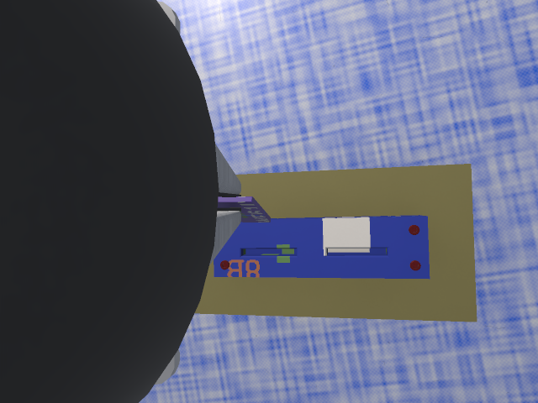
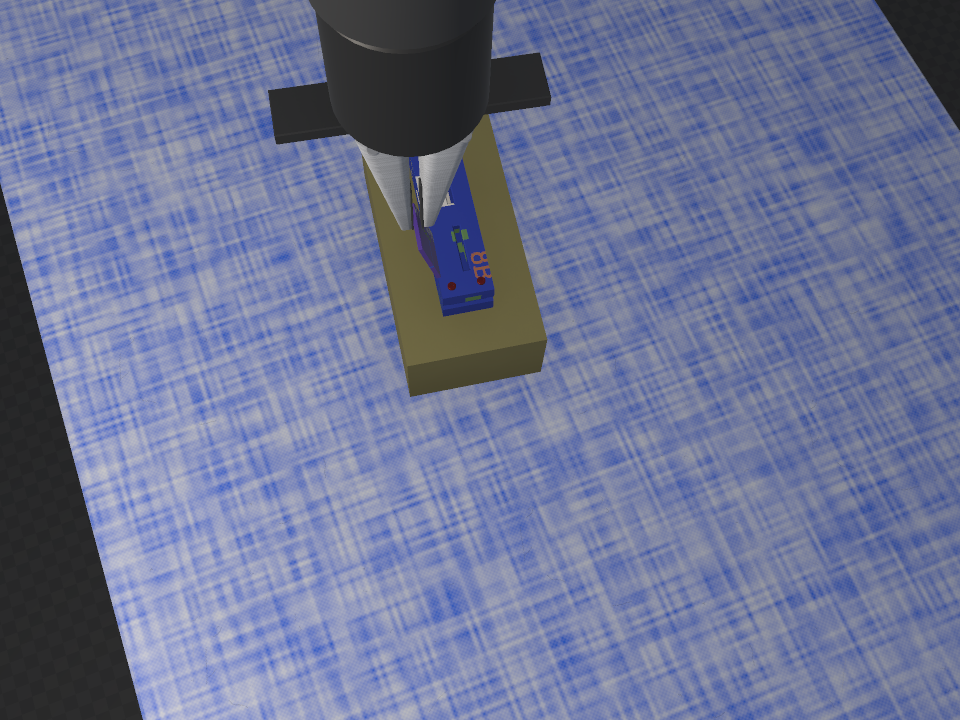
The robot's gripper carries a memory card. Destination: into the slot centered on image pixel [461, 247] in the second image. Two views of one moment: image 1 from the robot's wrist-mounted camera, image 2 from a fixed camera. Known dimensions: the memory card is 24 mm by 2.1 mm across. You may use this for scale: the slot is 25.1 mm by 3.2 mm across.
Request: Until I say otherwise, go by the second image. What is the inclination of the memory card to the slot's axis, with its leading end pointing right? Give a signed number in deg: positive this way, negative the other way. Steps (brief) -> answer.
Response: Leading end at (434, 255)
30 mm back along its center line: (417, 228)
If it were straight, that would be at (433, 224)
The difference has a component of 16.5 px left
At about 2.22 px/mm, that's 16.5 / 2.22 = 7.4 mm
Its back end leans asin(7.4 / 30) = 14° that way, so its leading end points right
=> +14
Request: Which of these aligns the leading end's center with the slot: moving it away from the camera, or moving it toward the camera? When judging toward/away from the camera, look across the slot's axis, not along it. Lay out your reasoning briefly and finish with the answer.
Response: The second image: leading end at (434, 255), slot at (461, 247)
The first image: leading end at (242, 219), slot at (268, 252)
Let g be the gap along the axis, d the offset away from the second image's camera, and s the offset to the right in the second image
s ≈ -13.1 mm
In the second image it looks -4.4 mm out along the axis: 0.47 g + 0.88 d + 0.02 s = -4.4
In the first image it looks 3.3 mm out along the axis: 0.24 g - 0.76 d + 0.6 s = 3.3
Solving: g = 11.7 mm, d = -11.0 mm
=> Away
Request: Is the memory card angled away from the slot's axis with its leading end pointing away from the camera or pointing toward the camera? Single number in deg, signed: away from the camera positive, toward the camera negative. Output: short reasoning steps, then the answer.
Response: Leading end at (434, 255)
30 mm back along its center line: (417, 228)
If it were straight, that would be at (433, 224)
The difference has a component of 2.2 px toward the camera
At about 1.95 px/mm, that's 2.2 / 1.95 = 1.1 mm
Its back end leans asin(1.1 / 30) = 2° that way, so its leading end points away from the camera
=> +2
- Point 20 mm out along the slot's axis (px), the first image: (257, 258)
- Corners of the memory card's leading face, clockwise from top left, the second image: (428, 234), (432, 233), (441, 277), (436, 278)
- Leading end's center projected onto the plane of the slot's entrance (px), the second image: (434, 267)
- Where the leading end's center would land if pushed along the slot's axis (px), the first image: (249, 219)
